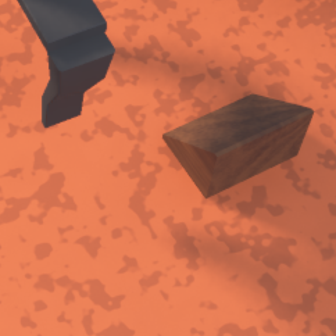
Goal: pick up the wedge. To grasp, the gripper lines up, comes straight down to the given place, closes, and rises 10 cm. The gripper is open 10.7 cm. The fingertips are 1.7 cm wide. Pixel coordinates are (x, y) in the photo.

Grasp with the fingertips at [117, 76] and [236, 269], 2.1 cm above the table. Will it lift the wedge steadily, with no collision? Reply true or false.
false
